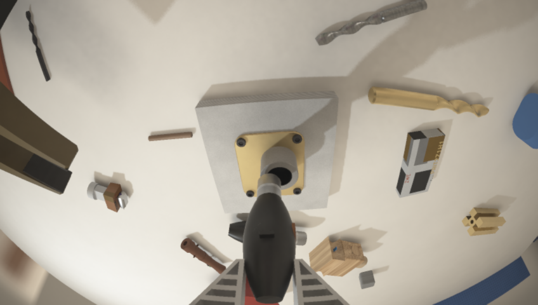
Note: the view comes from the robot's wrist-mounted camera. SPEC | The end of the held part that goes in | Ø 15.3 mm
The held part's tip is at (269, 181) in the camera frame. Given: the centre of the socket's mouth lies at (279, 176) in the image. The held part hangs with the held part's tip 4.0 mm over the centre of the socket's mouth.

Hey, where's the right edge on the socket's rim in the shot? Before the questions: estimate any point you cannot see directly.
(292, 176)
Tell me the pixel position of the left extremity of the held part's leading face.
(259, 181)
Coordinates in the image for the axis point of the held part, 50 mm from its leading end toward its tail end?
(269, 245)
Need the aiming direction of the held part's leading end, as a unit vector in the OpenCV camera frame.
[0.00, -0.59, 0.81]
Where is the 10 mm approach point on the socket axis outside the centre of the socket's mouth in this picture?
(279, 187)
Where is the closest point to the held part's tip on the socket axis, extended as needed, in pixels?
(279, 180)
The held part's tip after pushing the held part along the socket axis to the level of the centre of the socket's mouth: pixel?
(269, 177)
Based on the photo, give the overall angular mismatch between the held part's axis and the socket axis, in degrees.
0.0 degrees
